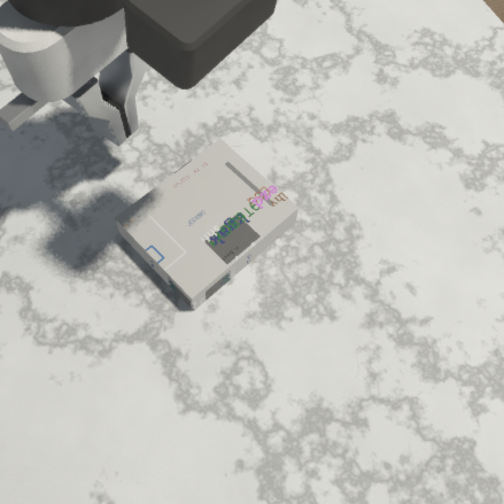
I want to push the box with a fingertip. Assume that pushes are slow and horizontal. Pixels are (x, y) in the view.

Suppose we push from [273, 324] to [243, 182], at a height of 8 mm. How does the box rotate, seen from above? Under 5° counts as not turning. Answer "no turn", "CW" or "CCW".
CCW
